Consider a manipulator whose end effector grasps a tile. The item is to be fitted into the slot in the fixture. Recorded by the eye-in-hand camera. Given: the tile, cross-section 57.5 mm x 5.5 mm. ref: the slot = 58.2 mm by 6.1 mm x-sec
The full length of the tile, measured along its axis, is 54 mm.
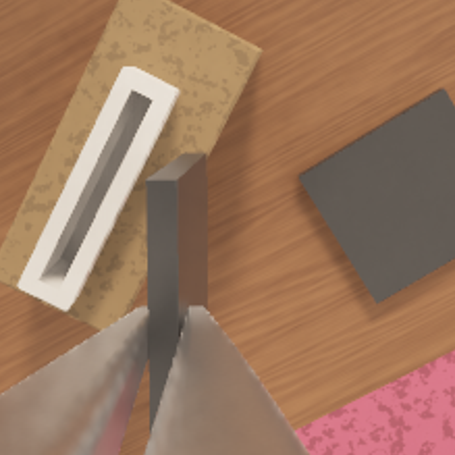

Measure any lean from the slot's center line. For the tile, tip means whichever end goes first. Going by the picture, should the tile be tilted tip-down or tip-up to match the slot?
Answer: tip-up
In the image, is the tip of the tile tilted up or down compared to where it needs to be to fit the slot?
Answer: down
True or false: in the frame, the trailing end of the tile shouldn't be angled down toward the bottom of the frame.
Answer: False
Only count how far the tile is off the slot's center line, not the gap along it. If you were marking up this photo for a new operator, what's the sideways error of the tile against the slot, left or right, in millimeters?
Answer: Right, 28.0 mm
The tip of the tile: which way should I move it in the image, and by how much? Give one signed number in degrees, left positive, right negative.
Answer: 2°
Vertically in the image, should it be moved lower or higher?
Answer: Higher
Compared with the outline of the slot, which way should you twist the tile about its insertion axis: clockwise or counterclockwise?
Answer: Twist it clockwise.
